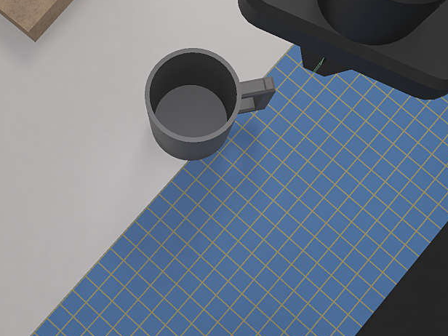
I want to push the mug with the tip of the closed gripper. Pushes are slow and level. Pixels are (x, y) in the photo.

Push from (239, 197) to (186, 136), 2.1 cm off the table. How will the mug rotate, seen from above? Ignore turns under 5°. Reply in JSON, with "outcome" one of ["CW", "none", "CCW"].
{"outcome": "CW"}
